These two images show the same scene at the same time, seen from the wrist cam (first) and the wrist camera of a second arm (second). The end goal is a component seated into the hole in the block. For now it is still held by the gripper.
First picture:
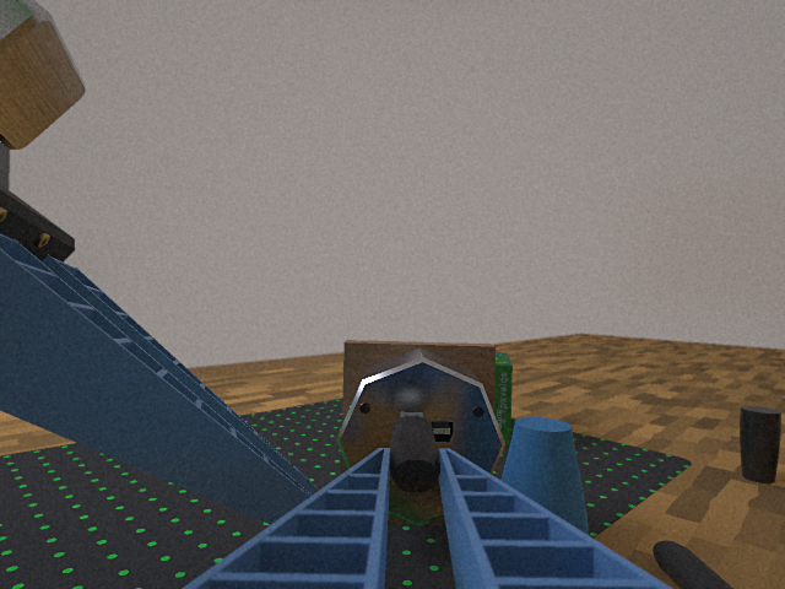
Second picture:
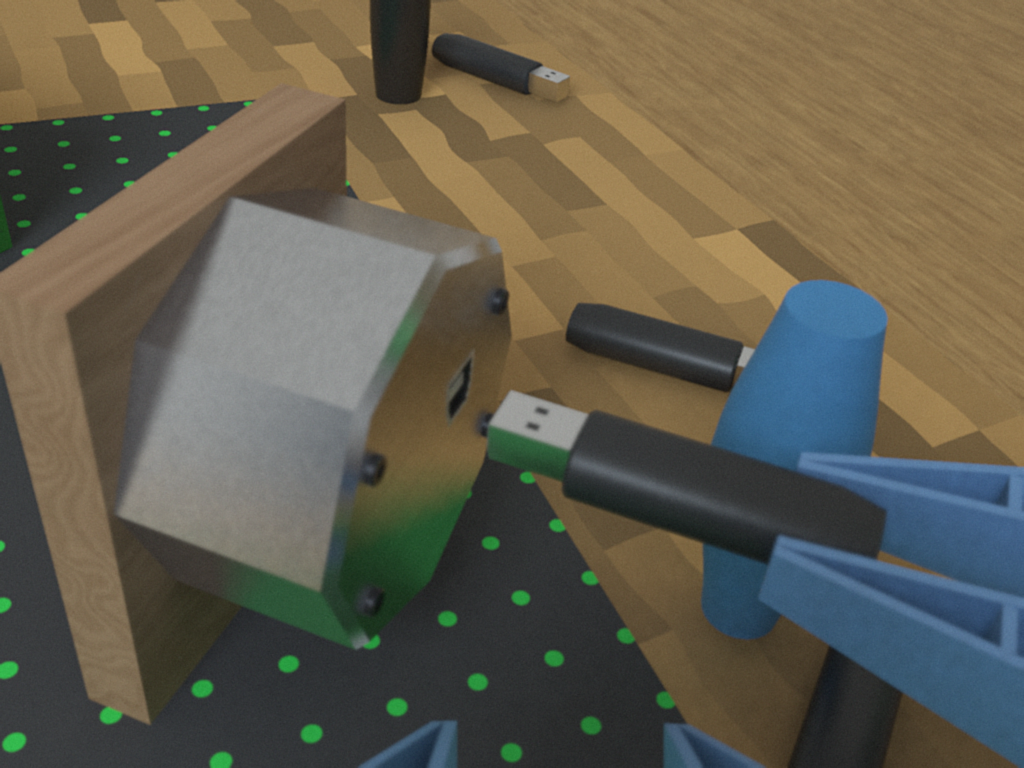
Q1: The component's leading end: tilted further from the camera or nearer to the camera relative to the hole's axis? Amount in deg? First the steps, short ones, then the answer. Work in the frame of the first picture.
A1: Leading end at (411, 421)
50 mm back along its center line: (415, 472)
If it were straight, that would be at (415, 472)
The difference has a component of 0.0 px further from the camera
At about 3.81 px/mm, that's 0.0 / 3.81 = 0.0 mm
Its back end leans asin(0.0 / 50) = 0° that way
So: 0 degrees
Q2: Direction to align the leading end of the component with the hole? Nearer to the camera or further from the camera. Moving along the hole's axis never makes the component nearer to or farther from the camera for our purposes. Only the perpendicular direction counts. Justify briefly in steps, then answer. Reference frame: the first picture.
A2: The first picture: leading end at (411, 421), hole at (441, 431)
The second picture: leading end at (497, 426), hole at (459, 390)
Let g be the gap along the axis, d the offset away from the first picture's camera, and s the offset to the right in the first picture
s ≈ -10.4 mm
In the first picture it looks -6.1 mm out along the axis: 0.28 g + 0.95 d + 0.09 s = -6.1
In the second picture it looks 6.5 mm out along the axis: 0.96 g + 0.22 d + 0.17 s = 6.5
Solving: g = 10.6 mm, d = -8.6 mm
So: further
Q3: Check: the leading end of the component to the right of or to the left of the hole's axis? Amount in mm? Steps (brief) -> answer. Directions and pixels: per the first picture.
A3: Leading end at (411, 421), hole at (441, 431)
Gap along the axis ≈ 10.6 mm
Pushed straight in, it lands at (410, 414)
Its miss has a component of 27.2 px to the left
Scale that way ≈ 2.61 px/mm
Offset = 27.2 / 2.61 = 10.4 mm
So: 10.4 mm left
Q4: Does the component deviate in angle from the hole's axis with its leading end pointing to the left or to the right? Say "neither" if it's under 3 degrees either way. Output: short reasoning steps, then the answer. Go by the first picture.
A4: Leading end at (411, 421)
50 mm back along its center line: (415, 472)
If it were straight, that would be at (415, 472)
The difference has a component of 0.0 px to the right
At about 3.82 px/mm, that's 0.0 / 3.82 = 0.0 mm
Its back end leans asin(0.0 / 50) = 0° that way
So: neither
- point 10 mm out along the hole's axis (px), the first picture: (444, 439)
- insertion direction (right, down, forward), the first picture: [0.02, -0.01, 1.00]
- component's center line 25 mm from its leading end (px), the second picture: (668, 481)
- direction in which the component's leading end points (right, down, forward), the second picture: [-0.93, -0.29, 0.24]
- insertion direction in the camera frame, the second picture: [-0.93, -0.29, 0.24]
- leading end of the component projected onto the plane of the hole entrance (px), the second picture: (428, 404)
